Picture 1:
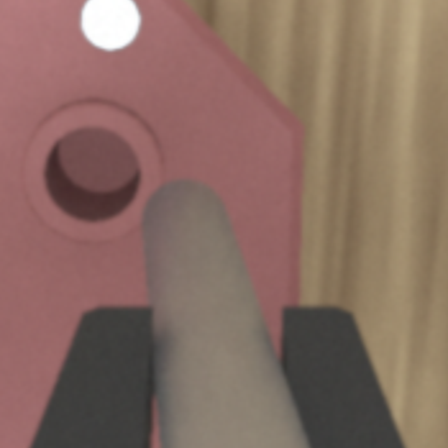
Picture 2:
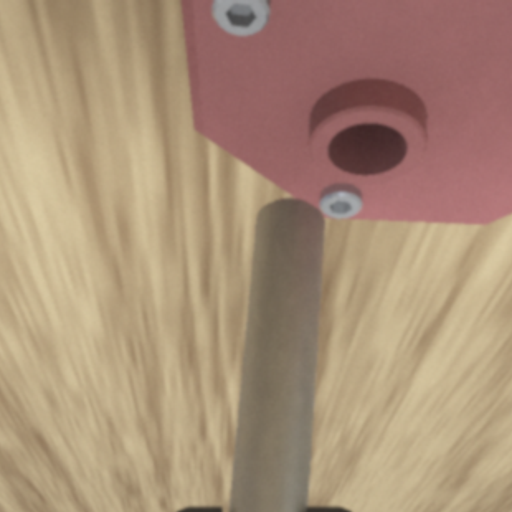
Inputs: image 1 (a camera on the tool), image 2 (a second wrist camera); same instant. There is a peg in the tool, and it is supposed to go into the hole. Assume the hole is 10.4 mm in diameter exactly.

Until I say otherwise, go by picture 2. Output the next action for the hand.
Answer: Tilt the peg's rear end 4 degrees further from the camera, pivoting on its tip. Move the peg 9 mm to the right and 3 mm further from the camera. Then slide it straight in.
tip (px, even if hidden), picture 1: (184, 218)
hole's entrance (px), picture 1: (92, 174)
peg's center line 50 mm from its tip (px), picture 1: (223, 405)
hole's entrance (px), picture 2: (367, 150)
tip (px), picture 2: (291, 214)
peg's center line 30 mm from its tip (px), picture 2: (274, 436)
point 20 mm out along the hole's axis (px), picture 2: (365, 287)
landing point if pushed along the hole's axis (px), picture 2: (294, 133)
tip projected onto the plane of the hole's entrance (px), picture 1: (181, 199)
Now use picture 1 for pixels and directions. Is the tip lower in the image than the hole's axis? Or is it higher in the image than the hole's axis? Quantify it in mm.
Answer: lower, 3 mm
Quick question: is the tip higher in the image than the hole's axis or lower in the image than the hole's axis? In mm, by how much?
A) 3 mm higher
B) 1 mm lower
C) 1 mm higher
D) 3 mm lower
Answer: D
